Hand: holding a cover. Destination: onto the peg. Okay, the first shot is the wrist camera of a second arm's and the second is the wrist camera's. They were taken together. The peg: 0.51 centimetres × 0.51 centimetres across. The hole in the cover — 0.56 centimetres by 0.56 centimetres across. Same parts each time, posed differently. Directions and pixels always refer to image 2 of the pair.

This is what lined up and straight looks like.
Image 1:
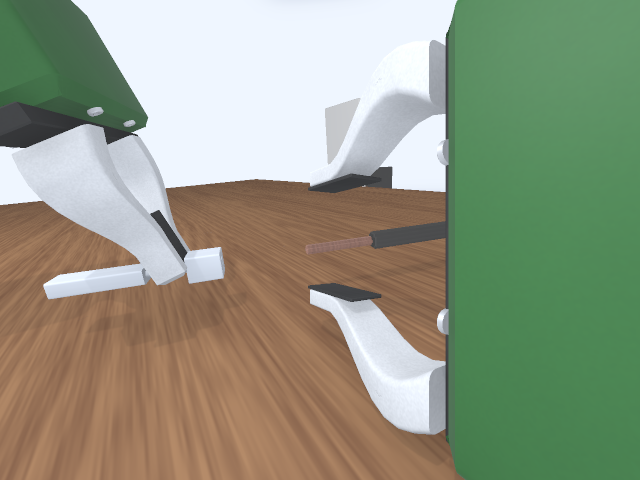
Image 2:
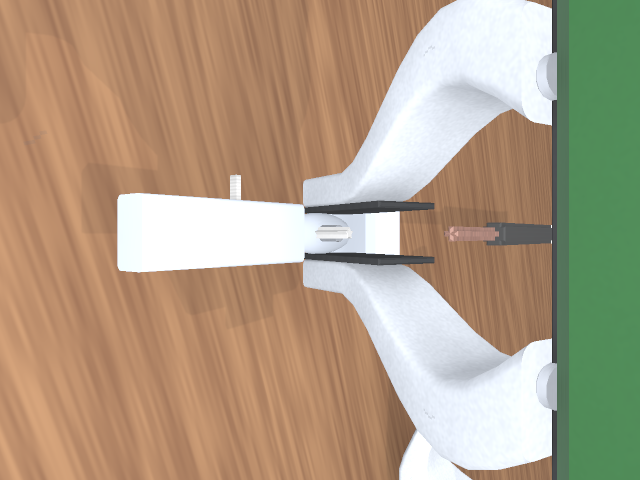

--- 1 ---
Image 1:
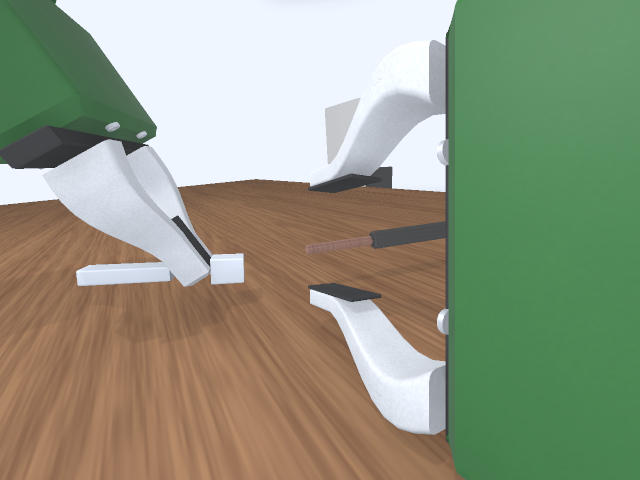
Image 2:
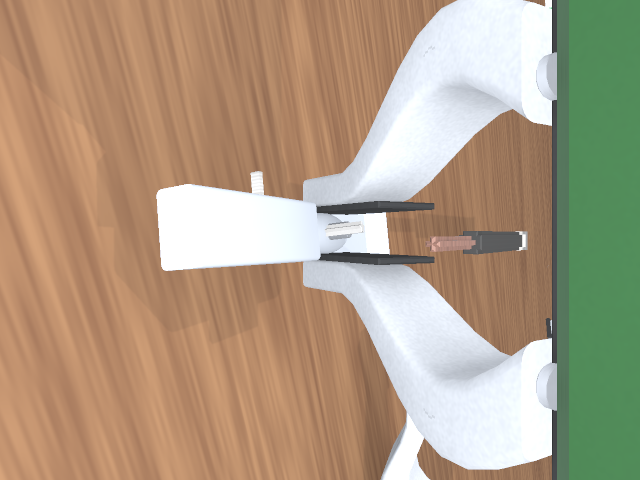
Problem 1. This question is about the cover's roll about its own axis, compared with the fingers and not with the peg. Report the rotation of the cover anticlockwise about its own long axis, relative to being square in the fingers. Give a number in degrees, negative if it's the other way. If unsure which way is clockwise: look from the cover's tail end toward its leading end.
6
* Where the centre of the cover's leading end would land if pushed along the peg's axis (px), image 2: (414, 234)

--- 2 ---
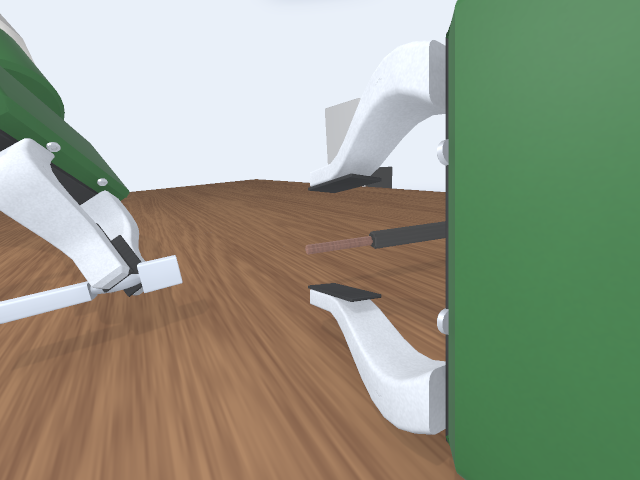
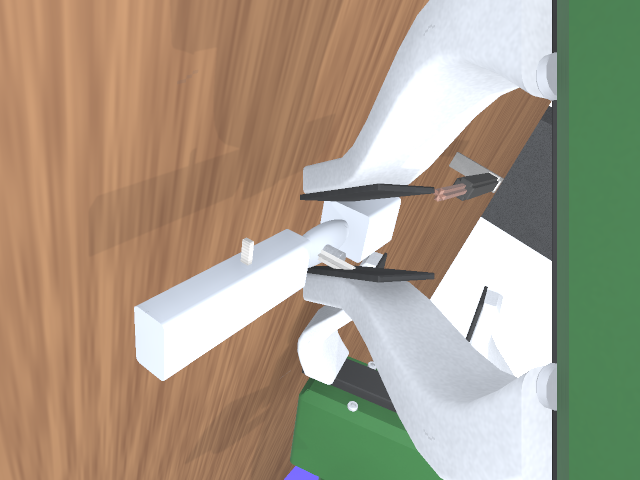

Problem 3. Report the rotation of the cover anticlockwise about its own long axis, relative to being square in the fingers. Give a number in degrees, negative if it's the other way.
-25
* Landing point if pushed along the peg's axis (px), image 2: (438, 195)

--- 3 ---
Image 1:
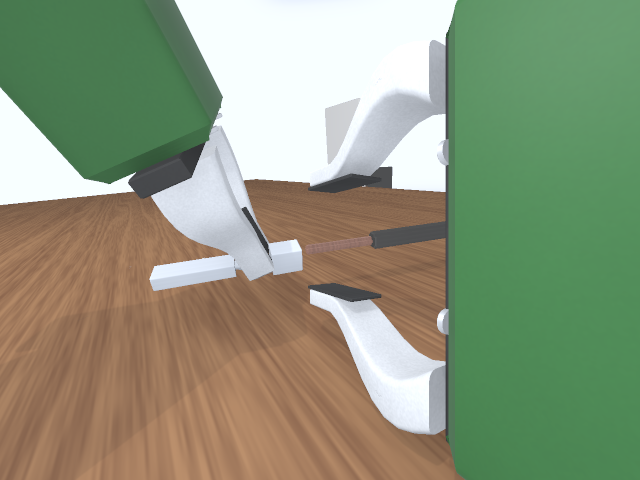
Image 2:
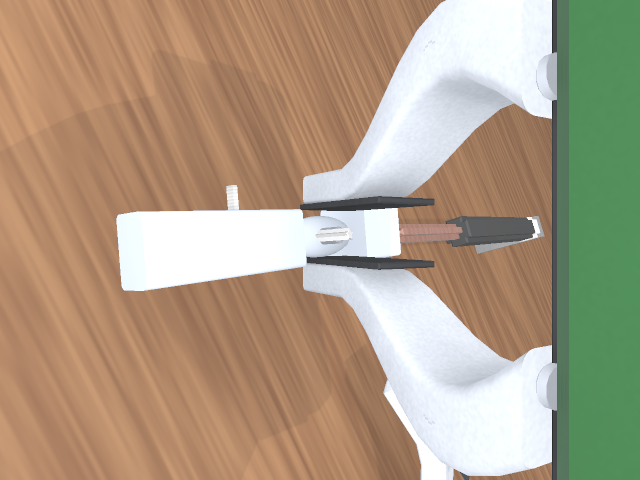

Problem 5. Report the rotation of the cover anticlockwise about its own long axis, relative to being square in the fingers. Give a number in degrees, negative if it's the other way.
3
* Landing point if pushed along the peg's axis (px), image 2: (384, 231)
